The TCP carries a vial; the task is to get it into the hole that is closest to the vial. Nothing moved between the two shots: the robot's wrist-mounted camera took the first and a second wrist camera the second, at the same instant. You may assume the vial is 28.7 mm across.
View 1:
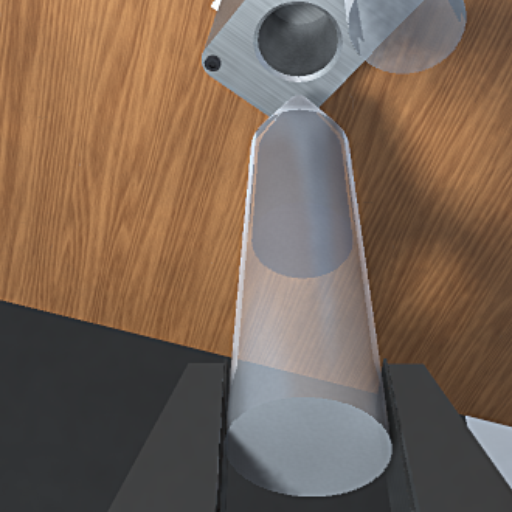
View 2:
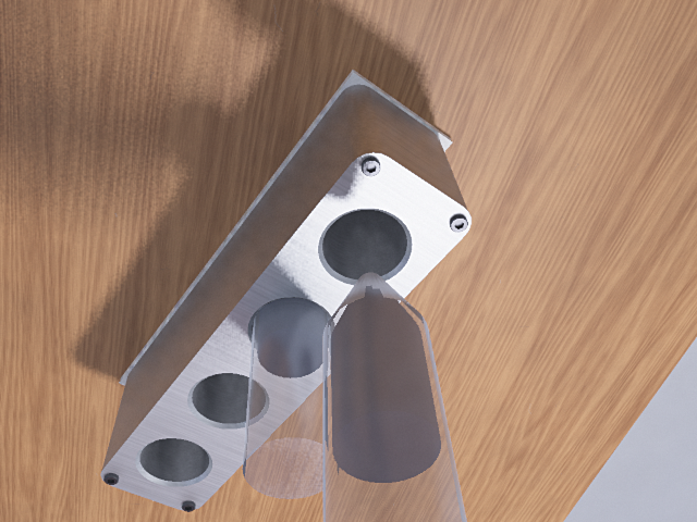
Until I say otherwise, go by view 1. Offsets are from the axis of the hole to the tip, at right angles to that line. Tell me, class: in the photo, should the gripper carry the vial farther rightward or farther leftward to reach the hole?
It should carry it farther leftward.

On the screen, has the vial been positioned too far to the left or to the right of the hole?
It has been positioned too far to the right.

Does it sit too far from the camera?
Yes.

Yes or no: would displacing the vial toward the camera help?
Yes

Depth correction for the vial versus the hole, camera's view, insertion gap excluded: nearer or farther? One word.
nearer

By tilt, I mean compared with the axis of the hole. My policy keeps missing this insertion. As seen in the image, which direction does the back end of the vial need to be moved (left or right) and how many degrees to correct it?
Left, 2 degrees

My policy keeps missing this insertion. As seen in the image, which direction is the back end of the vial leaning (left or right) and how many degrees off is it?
Right, 2 degrees

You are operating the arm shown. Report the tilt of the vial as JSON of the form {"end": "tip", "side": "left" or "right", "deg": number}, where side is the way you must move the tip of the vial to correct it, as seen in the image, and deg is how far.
{"end": "tip", "side": "right", "deg": 2}
